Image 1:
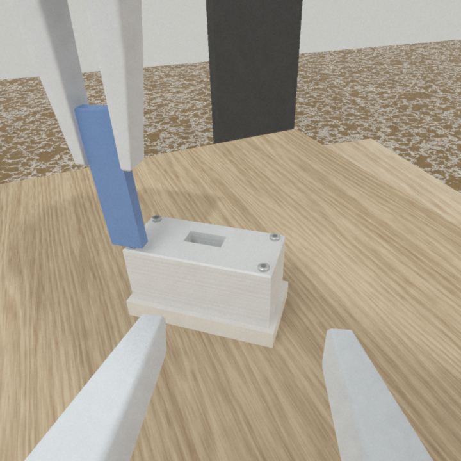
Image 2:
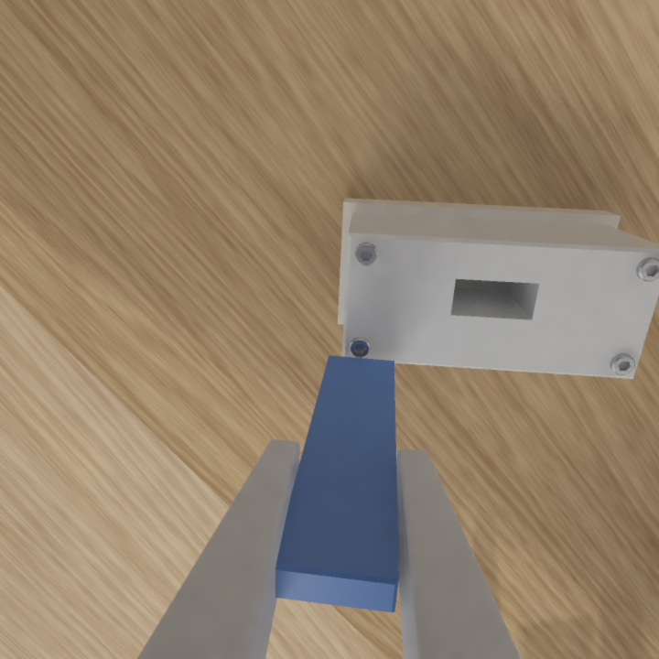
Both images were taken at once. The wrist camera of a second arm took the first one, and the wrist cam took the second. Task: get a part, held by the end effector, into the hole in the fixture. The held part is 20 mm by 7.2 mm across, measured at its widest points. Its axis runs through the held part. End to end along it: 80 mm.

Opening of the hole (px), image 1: [205, 238]
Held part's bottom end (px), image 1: [130, 243]
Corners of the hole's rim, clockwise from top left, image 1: [190, 230], [226, 236], [220, 247], [183, 241]
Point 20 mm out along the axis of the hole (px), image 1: [202, 211]
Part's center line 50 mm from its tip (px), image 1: [110, 165]
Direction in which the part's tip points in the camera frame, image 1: [0.07, 0.83, 0.56]
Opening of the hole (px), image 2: [494, 299]
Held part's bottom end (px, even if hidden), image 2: [360, 367]
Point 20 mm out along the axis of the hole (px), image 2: [512, 324]
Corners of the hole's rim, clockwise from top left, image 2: [455, 278], [539, 283], [532, 320], [450, 315]
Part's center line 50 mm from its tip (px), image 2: [348, 470]
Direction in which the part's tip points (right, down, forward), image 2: [0.11, -0.37, 0.92]
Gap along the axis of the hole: 5.0 mm
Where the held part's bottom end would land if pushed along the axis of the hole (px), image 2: [360, 360]
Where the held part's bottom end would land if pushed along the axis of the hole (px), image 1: [131, 250]

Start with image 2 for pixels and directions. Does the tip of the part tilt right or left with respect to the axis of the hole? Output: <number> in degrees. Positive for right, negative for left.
2

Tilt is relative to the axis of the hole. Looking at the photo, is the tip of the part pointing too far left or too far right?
It's pointing too far right.

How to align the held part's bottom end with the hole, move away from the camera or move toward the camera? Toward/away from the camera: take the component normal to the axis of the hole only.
Toward

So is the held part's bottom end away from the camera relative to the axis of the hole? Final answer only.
Yes

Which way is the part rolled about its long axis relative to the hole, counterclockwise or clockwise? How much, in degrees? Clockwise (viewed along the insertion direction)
0°

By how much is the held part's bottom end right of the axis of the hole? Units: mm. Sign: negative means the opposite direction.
-43.7
